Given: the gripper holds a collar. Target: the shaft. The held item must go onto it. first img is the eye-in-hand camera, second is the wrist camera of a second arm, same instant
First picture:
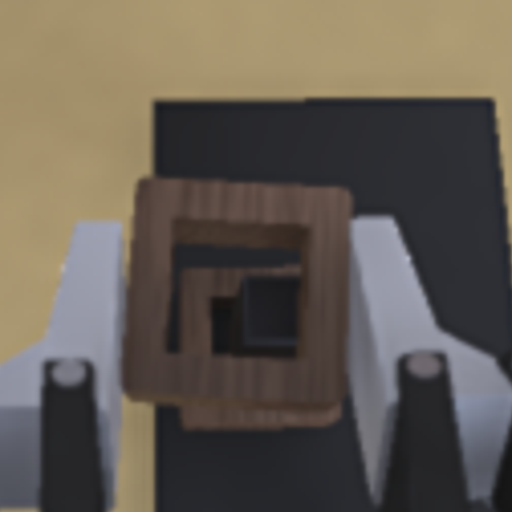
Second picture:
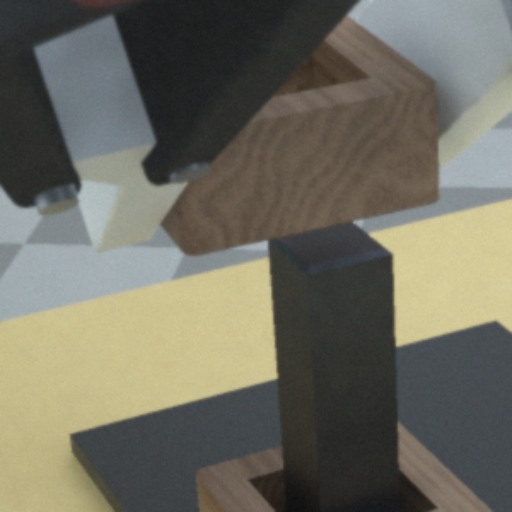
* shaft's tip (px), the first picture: (279, 308)
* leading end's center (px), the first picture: (234, 307)
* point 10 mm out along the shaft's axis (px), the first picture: (285, 297)
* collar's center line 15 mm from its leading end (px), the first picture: (238, 289)
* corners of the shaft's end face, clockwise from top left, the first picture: (247, 278), (309, 277), (312, 338), (249, 340)
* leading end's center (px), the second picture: (271, 182)
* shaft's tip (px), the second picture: (329, 241)
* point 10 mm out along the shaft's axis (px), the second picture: (326, 173)
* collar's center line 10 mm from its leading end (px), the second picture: (265, 110)
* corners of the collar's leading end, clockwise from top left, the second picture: (110, 163), (344, 116), (444, 202), (186, 259)
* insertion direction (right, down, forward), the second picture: [0.03, 0.83, 0.55]
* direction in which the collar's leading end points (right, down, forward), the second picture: [0.05, 0.83, 0.56]
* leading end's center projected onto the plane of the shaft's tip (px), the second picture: (276, 260)
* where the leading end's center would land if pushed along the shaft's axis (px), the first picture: (231, 319)
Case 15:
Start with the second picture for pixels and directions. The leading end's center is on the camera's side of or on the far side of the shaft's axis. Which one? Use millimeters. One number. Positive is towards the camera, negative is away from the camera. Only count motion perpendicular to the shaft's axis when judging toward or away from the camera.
5
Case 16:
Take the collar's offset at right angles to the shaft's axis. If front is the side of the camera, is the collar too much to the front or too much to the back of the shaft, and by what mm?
Too much to the front, 5 mm.
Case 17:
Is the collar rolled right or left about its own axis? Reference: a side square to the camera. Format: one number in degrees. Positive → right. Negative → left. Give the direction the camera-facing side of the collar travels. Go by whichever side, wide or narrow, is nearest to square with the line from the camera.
18
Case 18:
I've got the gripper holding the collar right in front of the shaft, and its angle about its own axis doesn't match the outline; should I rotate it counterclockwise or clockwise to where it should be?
Rotate it 4° counterclockwise.
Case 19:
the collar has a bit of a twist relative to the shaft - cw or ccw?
cw
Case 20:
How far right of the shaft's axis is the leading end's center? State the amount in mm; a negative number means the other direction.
-7
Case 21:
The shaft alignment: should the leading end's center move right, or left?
right
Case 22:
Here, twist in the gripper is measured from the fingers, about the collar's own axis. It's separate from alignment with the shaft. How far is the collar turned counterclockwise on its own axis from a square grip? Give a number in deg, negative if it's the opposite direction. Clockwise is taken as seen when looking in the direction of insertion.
-4
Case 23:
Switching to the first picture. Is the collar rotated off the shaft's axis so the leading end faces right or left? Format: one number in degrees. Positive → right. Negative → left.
1
